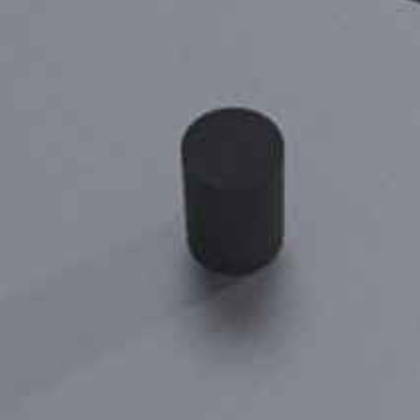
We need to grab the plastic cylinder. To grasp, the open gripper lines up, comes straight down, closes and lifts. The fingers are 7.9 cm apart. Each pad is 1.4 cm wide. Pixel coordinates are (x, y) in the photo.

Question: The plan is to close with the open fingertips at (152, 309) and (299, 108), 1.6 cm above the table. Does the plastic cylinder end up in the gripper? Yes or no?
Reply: Yes
